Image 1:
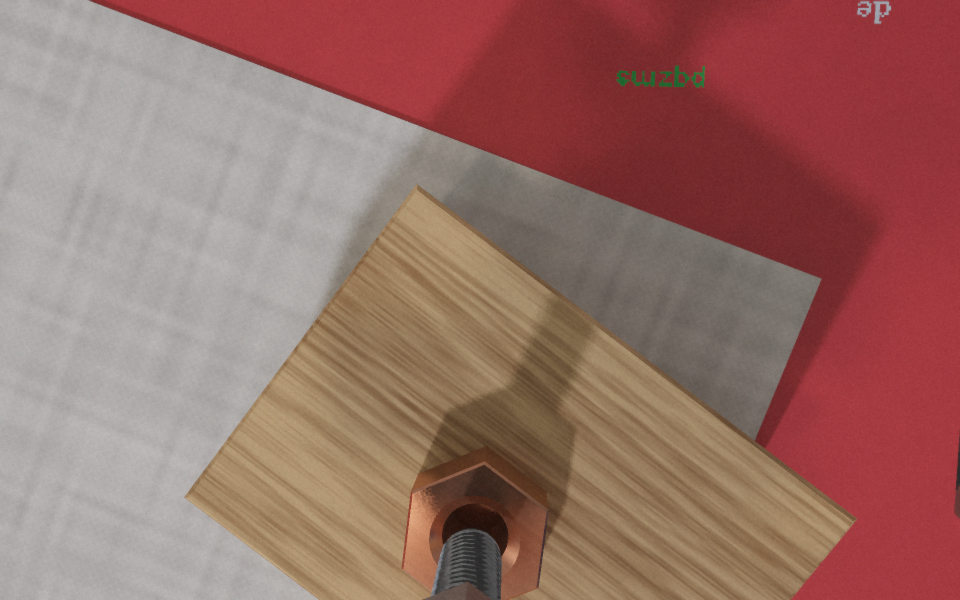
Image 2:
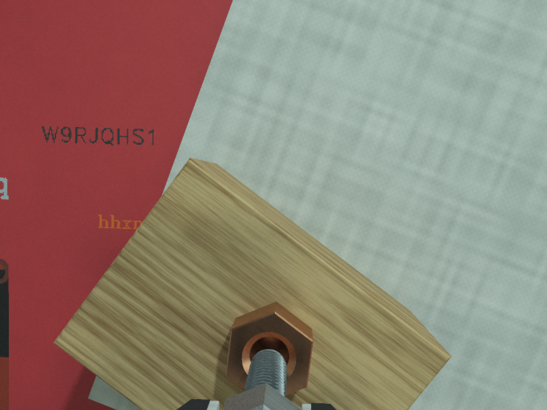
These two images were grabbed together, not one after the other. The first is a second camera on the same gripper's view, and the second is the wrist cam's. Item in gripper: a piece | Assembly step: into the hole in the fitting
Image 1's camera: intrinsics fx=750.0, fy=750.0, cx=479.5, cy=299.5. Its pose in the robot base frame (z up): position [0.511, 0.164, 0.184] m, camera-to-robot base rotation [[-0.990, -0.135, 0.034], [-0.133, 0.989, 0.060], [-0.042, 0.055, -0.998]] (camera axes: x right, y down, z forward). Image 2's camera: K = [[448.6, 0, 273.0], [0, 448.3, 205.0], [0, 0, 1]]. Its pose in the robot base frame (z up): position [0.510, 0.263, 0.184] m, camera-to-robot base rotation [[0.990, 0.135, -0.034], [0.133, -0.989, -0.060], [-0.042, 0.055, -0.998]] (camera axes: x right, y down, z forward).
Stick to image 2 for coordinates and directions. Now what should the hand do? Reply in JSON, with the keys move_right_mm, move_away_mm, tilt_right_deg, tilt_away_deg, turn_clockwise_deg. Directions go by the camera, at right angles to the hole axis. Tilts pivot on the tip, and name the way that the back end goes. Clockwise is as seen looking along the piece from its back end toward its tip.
{"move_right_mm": -0.2, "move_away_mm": 0.4, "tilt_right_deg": 0, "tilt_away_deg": 0, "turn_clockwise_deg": 0}
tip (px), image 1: [471, 557]
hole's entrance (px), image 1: [474, 540]
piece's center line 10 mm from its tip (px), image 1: [467, 584]
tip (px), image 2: [268, 366]
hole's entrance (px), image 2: [268, 358]
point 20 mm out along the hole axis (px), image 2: [264, 392]
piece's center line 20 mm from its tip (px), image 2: [263, 402]
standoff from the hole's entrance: 6.1 mm
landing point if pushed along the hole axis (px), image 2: [269, 357]
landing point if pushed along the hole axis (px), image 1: [473, 543]
